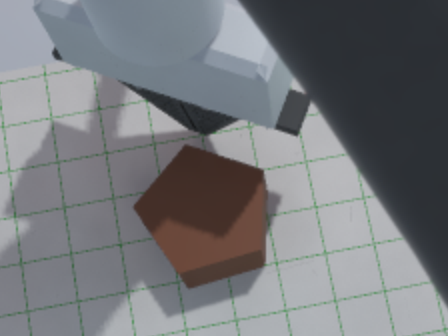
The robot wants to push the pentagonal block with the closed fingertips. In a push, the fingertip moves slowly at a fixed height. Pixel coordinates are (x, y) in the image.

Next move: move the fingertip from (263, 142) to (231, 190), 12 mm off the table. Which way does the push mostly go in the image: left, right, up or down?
down

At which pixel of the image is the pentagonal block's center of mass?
(208, 218)

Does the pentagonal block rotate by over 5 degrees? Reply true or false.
false
